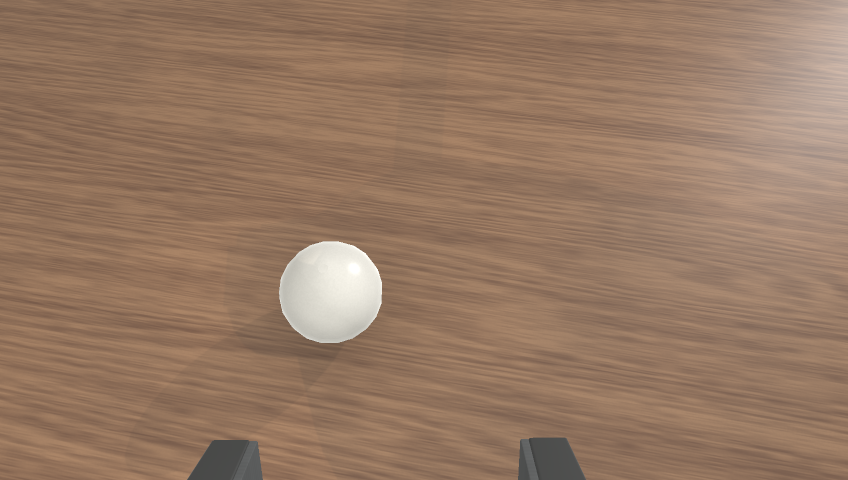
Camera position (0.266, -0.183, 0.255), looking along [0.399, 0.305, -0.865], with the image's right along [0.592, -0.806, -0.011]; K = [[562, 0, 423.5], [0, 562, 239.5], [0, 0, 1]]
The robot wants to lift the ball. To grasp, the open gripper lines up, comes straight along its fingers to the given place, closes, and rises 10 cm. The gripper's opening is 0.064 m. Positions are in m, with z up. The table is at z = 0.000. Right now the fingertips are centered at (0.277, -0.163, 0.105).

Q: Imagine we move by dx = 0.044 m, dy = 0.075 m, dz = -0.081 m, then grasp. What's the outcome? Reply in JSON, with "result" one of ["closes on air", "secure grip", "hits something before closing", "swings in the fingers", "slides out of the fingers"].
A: {"result": "secure grip"}

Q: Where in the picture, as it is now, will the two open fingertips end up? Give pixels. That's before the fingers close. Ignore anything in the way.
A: (258, 305) and (401, 304)

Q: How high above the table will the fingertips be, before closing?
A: 0.024 m

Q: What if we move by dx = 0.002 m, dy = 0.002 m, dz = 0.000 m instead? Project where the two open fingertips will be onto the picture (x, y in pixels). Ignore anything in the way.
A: (261, 459) and (514, 457)

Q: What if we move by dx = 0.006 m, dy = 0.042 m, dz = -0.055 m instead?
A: (229, 406) and (406, 404)
